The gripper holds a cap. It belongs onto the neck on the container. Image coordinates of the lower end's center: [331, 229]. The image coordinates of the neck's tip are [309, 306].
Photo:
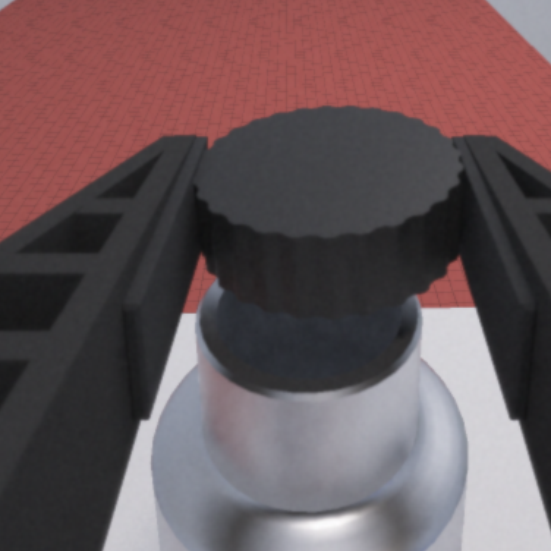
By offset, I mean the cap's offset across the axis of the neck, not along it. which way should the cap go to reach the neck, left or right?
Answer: left
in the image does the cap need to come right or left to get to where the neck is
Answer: left
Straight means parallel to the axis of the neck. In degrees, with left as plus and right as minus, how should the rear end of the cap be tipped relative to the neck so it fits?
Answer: -3°
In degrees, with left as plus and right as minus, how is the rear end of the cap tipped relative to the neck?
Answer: +3°
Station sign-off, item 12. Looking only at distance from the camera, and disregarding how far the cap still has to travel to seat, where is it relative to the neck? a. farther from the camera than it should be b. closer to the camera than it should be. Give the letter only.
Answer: a
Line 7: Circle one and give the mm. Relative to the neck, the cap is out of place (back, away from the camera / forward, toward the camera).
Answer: Back, away from the camera, 4.3 mm
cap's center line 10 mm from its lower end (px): [327, 168]
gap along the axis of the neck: 9.9 mm
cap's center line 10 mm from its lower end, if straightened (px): [331, 168]
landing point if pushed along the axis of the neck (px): [331, 286]
